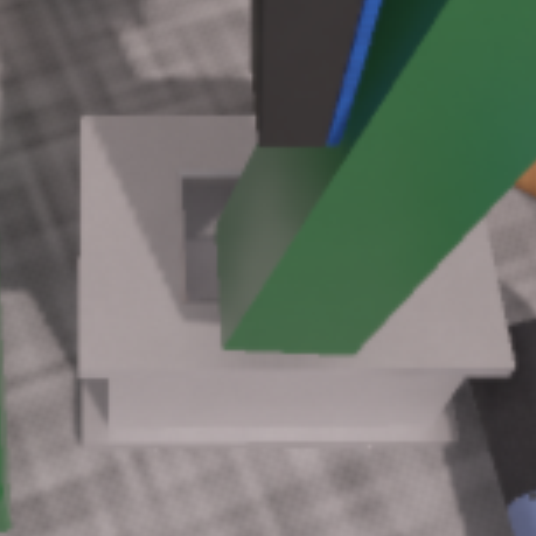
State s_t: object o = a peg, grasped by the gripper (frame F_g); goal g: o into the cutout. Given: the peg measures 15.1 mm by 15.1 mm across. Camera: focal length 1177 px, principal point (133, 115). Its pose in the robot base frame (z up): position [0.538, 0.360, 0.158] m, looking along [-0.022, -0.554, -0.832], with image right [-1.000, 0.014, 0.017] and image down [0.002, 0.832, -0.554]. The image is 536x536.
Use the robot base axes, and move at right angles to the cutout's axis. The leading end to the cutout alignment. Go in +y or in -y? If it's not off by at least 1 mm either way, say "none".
-y

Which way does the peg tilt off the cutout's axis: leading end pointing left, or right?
left

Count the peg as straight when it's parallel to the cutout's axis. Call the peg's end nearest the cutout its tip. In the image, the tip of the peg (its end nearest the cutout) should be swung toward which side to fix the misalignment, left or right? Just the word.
right

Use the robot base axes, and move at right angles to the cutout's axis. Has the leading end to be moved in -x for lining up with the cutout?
no

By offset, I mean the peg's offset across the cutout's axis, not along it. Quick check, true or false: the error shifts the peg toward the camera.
True

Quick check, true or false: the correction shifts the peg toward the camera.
False

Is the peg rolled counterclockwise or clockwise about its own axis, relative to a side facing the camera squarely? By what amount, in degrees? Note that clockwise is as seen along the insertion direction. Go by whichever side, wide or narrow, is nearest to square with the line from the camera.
counterclockwise, 36 degrees

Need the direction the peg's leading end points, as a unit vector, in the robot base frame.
[0.14, -0.04, -0.99]

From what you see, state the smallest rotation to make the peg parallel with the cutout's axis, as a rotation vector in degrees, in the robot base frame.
[2, 8, 0]

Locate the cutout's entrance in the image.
(253, 233)

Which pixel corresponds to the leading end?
(281, 291)

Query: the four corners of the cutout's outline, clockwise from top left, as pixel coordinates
(181, 174), (316, 173), (330, 297), (187, 297)

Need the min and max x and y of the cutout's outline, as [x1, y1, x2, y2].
[181, 173, 330, 297]

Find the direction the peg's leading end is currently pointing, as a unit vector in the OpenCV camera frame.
[-0.16, 0.51, 0.84]

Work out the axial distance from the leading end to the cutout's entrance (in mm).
6.1 mm

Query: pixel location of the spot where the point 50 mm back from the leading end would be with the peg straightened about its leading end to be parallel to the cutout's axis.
(358, 19)

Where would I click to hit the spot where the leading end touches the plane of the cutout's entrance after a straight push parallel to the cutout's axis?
(275, 314)
